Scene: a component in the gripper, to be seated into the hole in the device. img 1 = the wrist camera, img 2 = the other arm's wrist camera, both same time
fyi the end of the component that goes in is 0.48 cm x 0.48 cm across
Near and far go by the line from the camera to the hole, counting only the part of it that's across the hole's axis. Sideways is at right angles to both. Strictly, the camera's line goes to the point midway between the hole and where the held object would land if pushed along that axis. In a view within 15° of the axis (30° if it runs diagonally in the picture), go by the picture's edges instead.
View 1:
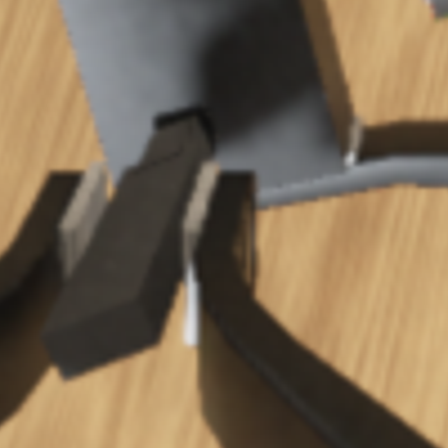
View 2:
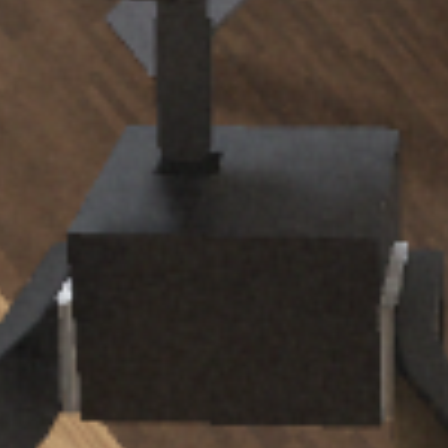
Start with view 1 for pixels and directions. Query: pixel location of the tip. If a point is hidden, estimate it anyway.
(185, 140)
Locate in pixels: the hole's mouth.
(185, 136)
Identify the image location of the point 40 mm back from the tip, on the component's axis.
(110, 316)
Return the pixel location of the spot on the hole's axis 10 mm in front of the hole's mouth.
(171, 175)
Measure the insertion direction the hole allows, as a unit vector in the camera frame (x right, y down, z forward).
[0.02, -0.25, 0.97]
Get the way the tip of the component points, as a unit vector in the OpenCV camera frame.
[0.03, -0.21, 0.98]
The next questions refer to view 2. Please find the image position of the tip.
(185, 154)
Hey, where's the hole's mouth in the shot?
(188, 162)
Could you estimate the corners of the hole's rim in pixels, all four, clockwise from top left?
(163, 149), (224, 150), (214, 175), (151, 174)
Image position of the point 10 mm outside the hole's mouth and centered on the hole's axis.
(182, 54)
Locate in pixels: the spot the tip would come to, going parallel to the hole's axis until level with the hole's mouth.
(186, 162)
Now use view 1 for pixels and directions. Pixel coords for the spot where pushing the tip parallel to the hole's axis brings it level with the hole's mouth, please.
(186, 138)
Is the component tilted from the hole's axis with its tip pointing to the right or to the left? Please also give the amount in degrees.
Right, 1 degree
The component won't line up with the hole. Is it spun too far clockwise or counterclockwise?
It's spun 10° too far counterclockwise.
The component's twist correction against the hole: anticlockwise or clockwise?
The twist correction is clockwise.
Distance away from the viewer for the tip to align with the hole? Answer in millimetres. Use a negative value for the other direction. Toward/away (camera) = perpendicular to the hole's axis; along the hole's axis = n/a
0
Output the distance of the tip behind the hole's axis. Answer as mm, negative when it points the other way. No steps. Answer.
0
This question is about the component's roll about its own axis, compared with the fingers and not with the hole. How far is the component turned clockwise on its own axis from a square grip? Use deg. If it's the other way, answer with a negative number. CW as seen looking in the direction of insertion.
-23
